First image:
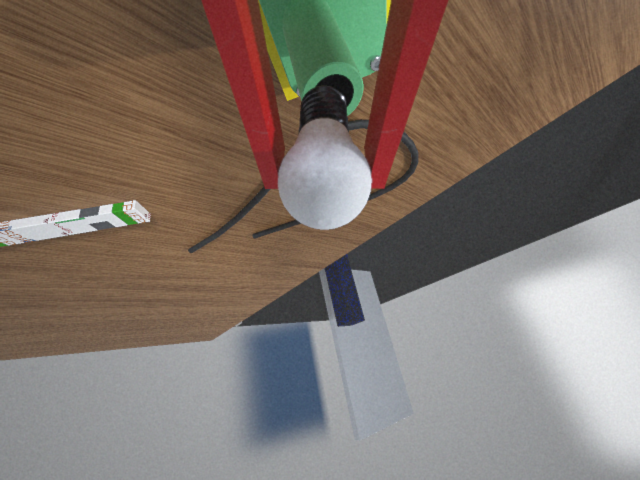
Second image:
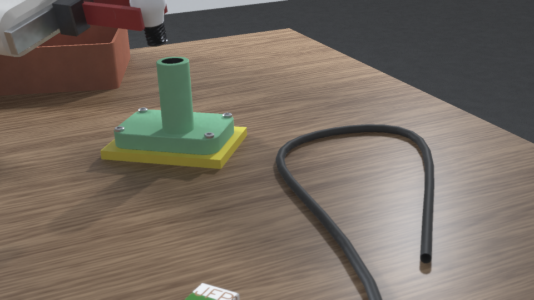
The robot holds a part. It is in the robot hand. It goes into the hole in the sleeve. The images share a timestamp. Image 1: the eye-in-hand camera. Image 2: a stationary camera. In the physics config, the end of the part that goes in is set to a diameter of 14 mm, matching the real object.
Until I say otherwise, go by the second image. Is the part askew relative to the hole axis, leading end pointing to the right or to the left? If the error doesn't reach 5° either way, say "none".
Right

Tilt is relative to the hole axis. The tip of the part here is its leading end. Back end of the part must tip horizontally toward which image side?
Right

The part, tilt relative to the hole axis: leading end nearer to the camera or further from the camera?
Further

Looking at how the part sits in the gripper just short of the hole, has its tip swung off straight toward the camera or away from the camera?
Its tip has swung 9° away from the camera.

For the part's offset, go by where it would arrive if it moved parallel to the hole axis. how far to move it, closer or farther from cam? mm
farther, 1.1 mm

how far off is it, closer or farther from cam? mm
closer, 1.1 mm

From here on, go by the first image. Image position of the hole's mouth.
(332, 96)

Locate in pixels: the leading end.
(323, 106)

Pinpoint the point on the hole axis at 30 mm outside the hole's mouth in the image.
(355, 160)

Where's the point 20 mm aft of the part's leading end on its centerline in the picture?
(324, 157)

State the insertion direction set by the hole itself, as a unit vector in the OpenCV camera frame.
[-0.20, -0.87, 0.45]

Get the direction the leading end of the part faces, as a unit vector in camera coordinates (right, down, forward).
[0.00, -0.89, 0.46]

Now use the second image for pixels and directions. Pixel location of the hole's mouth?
(172, 60)

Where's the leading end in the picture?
(157, 42)

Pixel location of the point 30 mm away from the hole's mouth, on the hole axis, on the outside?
(168, 15)

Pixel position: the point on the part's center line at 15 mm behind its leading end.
(152, 21)

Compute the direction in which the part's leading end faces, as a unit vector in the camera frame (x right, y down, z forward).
[0.13, 0.83, 0.54]

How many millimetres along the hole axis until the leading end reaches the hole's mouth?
13.2 mm

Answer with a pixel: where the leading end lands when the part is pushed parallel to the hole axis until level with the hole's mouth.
(159, 62)

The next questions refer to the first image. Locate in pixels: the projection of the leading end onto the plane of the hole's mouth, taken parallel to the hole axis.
(314, 80)

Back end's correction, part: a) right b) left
a

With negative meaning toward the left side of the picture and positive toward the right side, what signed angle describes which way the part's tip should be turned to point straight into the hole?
-11°

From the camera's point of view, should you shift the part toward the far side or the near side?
The far side

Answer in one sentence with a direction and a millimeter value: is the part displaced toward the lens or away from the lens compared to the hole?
It is displaced 7.8 mm toward the lens.

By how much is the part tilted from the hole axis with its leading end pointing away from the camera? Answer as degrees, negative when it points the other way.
4

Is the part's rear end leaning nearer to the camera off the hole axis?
Yes
